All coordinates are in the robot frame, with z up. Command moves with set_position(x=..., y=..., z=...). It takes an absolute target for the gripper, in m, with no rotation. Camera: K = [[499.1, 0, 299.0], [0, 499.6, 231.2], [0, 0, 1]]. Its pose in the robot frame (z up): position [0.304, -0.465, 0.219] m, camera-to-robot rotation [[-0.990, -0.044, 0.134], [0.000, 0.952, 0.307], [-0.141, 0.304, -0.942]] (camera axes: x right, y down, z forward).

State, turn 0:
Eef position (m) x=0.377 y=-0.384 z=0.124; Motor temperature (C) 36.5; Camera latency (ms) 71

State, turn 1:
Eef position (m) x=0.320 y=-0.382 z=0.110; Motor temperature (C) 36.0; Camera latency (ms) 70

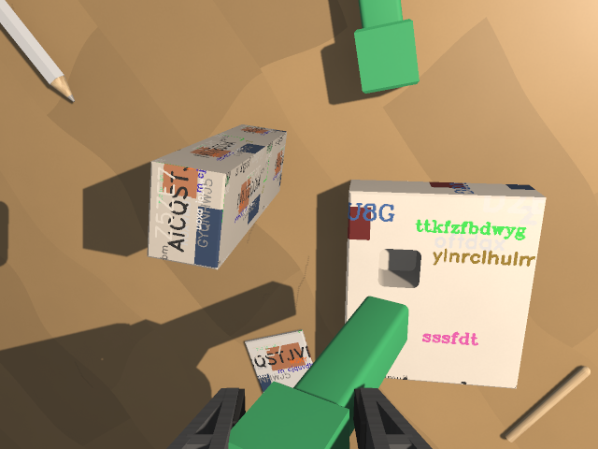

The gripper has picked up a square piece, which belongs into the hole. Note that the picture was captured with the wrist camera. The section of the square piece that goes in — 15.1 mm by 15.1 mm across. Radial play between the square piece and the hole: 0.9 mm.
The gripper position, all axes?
x=0.320 y=-0.382 z=0.110

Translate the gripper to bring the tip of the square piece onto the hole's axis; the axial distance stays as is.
set_position(x=0.314, y=-0.384, z=0.110)

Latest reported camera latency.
70 ms

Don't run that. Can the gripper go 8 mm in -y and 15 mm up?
set_position(x=0.320, y=-0.390, z=0.125)
